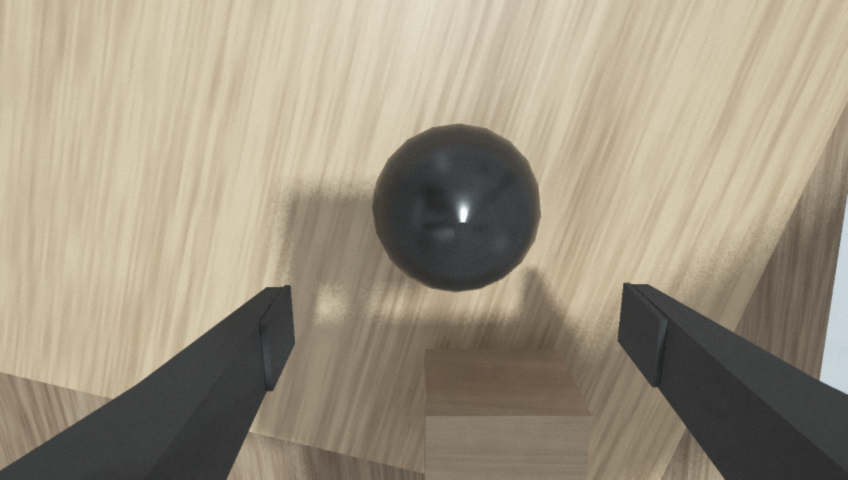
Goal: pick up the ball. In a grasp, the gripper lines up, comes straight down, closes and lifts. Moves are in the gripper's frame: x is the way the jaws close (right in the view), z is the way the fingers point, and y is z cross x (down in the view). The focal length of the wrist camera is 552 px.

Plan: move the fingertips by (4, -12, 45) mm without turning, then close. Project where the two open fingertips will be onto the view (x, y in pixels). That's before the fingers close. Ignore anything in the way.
(329, 227) and (587, 225)

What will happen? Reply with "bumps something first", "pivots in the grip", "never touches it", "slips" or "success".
slips

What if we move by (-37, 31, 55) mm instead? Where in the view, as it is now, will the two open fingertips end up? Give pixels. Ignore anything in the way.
(233, 329) and (466, 327)

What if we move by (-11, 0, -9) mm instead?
(241, 328) and (587, 325)
